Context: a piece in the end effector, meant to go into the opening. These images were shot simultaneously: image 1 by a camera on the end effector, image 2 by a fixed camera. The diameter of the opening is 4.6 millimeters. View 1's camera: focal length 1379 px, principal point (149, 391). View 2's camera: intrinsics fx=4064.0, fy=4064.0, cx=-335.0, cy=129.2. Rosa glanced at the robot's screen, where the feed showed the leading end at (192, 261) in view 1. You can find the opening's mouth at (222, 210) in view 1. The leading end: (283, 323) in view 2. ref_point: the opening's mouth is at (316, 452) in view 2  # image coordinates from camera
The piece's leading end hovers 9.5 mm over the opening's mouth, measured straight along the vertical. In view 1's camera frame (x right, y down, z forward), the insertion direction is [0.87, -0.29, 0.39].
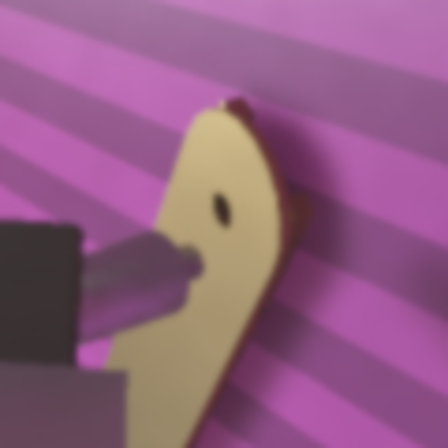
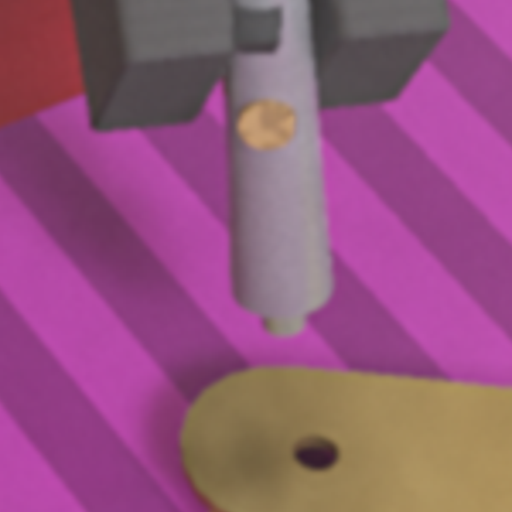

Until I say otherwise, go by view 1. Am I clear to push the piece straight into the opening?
Not yet. Tilt the piece's back end 2° toward the top of the picture and 11° further from the camera, pivoting on its leading end. Shift the piece 4.8 mm toward the top of the picture and 7.7 mm further from the camera. Then slide it straight in.
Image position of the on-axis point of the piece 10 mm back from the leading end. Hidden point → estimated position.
(123, 285)
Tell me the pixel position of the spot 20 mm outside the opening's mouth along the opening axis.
(73, 251)
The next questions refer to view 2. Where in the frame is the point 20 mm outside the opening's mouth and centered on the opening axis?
(335, 313)
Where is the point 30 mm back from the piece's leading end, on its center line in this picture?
(268, 74)
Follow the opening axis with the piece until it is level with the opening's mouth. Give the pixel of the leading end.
(275, 388)
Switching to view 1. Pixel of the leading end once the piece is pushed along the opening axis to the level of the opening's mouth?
(263, 240)
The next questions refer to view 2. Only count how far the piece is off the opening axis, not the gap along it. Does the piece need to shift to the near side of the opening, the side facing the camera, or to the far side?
near
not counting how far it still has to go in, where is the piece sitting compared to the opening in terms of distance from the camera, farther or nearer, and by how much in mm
farther, 7.7 mm
